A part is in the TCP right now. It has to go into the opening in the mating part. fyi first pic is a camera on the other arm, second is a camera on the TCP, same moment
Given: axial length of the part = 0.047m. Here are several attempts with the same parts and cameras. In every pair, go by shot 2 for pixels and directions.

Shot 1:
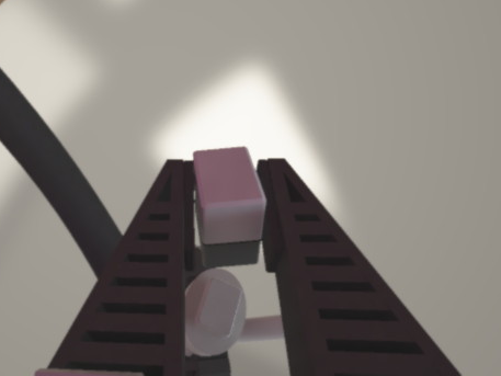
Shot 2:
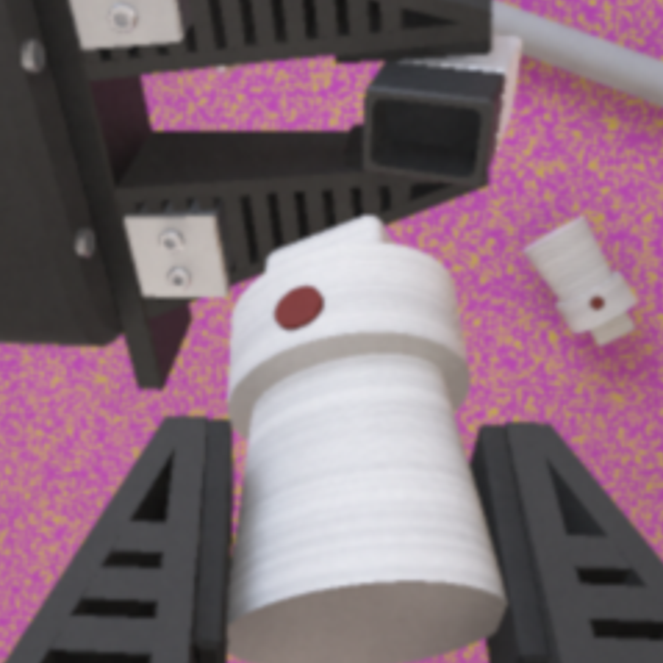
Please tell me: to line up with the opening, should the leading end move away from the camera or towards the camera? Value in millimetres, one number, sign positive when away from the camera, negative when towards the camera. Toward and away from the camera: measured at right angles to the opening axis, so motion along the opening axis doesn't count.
-2.1
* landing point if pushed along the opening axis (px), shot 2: [403, 143]
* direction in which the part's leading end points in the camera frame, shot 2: [0.08, -0.73, 0.68]
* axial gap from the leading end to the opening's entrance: 31.9 mm

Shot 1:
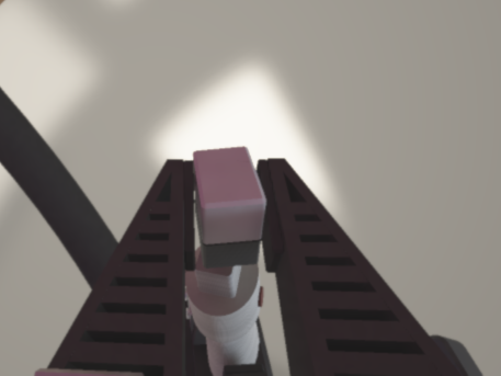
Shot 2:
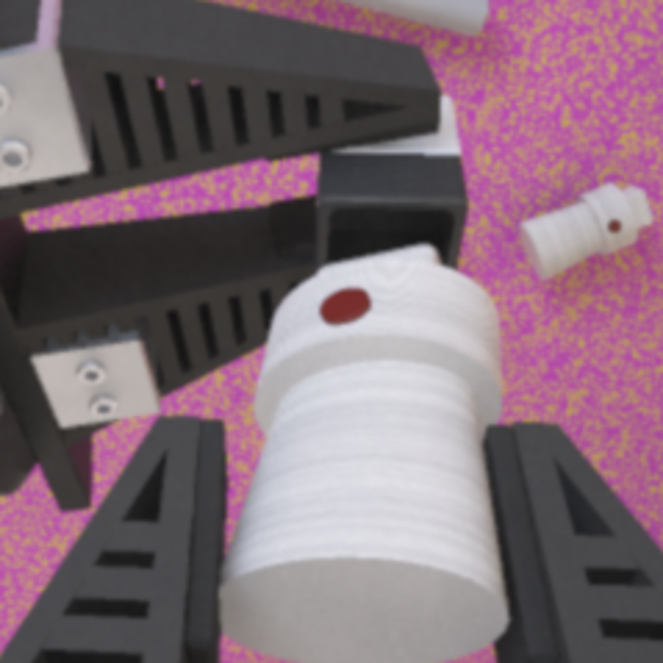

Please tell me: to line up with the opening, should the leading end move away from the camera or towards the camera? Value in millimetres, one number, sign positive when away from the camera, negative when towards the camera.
-1.7
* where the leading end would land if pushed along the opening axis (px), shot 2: [384, 253]
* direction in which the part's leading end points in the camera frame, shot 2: [0.23, -0.63, 0.74]
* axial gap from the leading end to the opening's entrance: 6.3 mm

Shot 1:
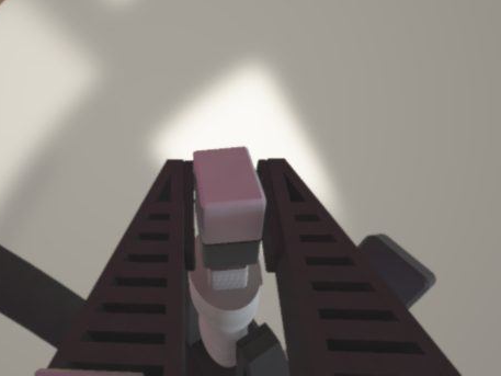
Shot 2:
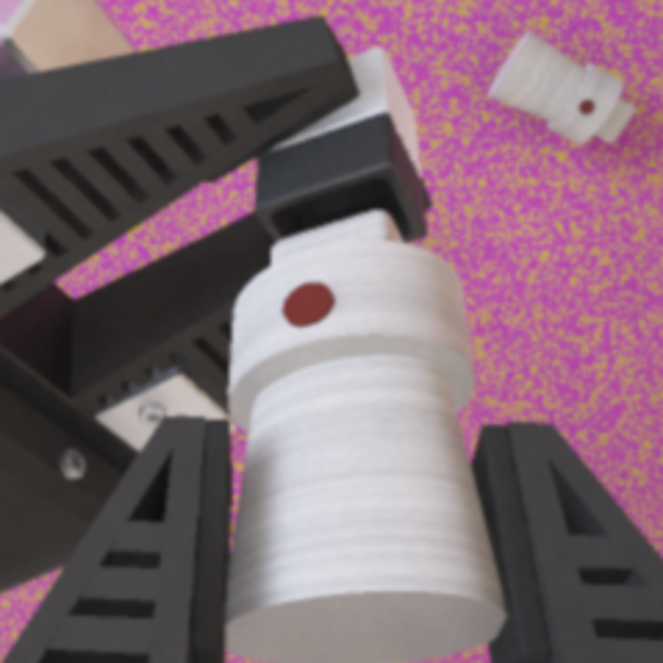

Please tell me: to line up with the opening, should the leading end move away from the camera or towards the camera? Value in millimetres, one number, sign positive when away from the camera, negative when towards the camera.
-0.1
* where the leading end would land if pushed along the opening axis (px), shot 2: [341, 224]
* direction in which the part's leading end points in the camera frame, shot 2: [0.09, -0.76, 0.65]
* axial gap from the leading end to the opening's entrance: 4.8 mm

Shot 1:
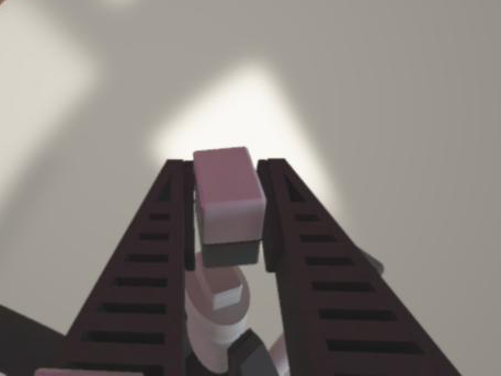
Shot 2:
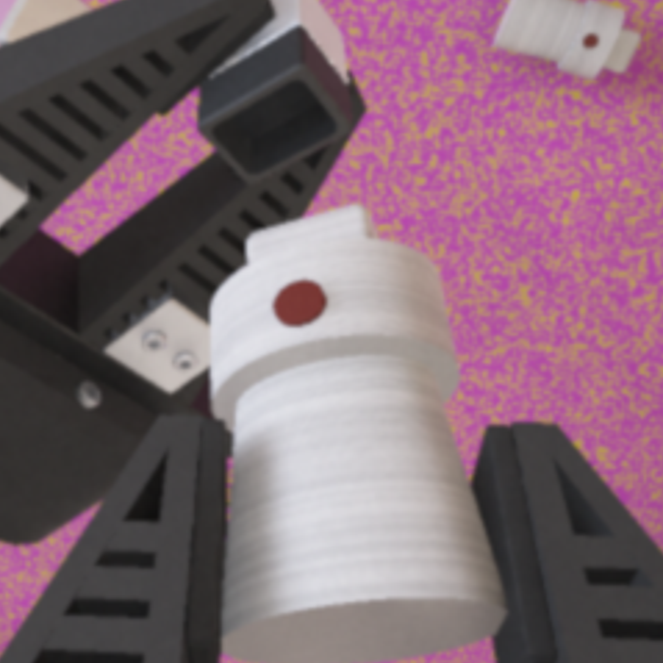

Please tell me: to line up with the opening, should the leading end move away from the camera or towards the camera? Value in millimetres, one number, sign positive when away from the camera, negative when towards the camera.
2.0
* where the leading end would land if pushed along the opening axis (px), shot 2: [307, 115]
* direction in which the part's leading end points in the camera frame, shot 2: [0.01, -0.79, 0.62]
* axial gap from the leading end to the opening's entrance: 25.2 mm

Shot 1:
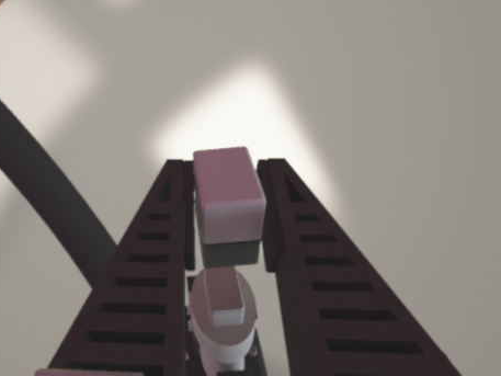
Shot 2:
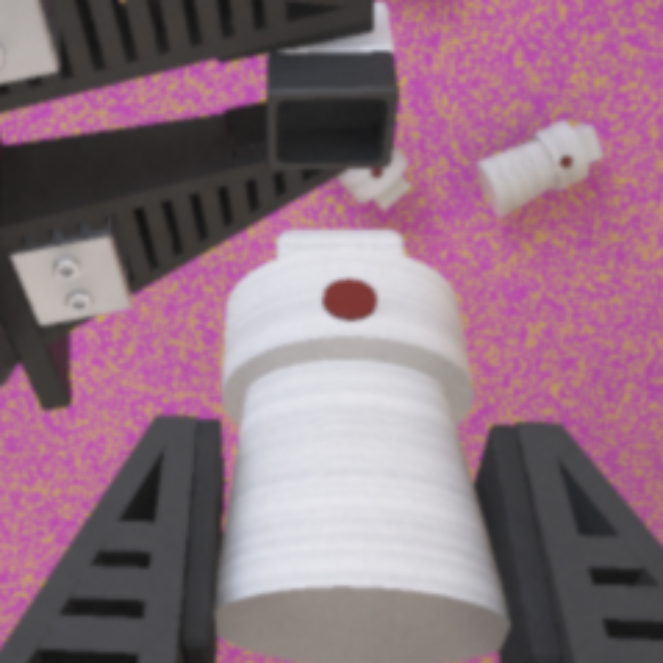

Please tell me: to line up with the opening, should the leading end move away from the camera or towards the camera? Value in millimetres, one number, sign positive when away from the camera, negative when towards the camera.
0.0
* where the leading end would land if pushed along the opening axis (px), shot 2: [330, 131]
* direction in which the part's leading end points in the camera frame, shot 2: [0.08, -0.73, 0.68]
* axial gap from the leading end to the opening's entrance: 26.4 mm

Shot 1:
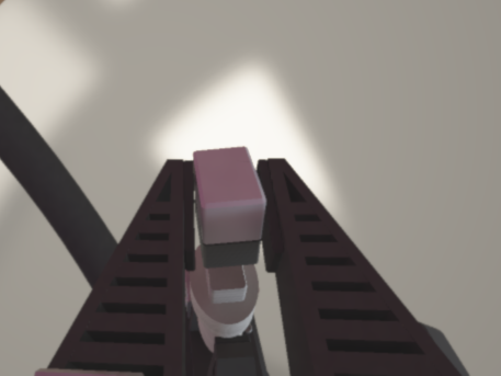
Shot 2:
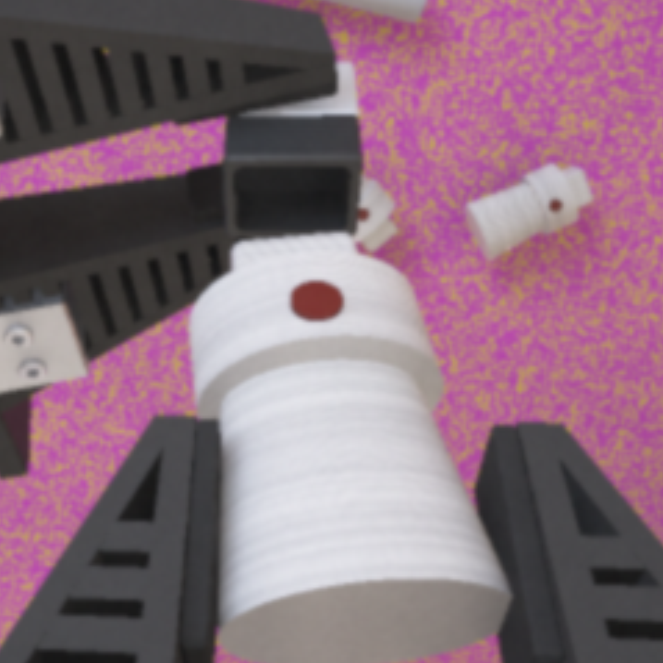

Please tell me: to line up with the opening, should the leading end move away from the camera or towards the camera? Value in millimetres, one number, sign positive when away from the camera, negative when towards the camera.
0.2
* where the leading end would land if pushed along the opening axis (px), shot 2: [290, 198]
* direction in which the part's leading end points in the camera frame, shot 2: [-0.06, -0.70, 0.71]
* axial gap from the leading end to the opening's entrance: 13.6 mm
